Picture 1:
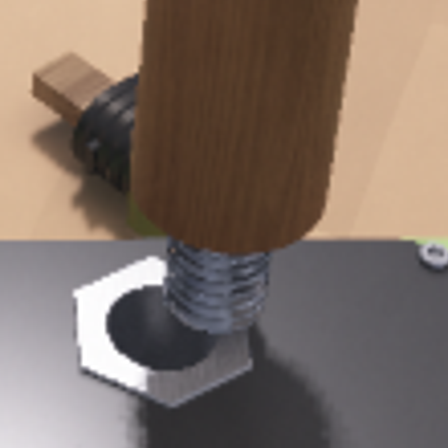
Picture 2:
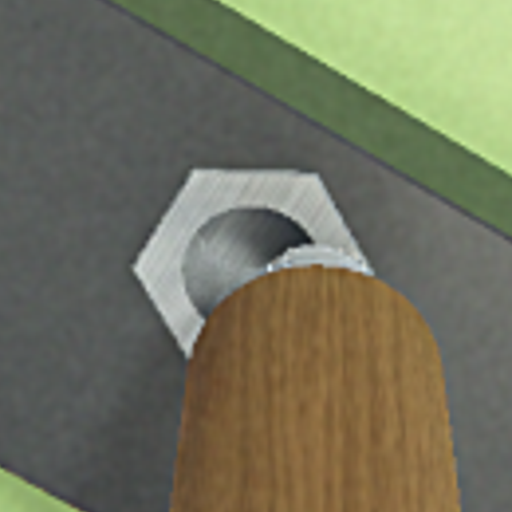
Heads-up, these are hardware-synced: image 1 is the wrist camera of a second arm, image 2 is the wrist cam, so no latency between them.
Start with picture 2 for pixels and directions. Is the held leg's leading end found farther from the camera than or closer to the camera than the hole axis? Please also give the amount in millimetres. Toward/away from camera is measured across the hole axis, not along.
Farther, 2.0 mm
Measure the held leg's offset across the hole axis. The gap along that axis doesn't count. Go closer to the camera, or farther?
Closer.
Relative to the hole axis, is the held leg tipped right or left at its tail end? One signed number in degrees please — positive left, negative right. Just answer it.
0
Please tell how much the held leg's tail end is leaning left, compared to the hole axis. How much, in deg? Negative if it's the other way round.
0
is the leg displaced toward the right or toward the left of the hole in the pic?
toward the right
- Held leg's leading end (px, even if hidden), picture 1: (213, 297)
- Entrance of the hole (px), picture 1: (161, 326)
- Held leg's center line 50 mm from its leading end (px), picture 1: (244, 43)
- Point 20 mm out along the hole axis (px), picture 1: (170, 234)
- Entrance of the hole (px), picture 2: (251, 272)
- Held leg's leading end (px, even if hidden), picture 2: (315, 303)
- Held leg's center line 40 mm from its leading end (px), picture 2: (315, 449)
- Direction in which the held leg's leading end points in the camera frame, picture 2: [0.00, -0.30, 0.95]
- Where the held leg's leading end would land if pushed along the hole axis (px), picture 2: (315, 290)
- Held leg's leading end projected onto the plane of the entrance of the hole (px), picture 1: (211, 316)
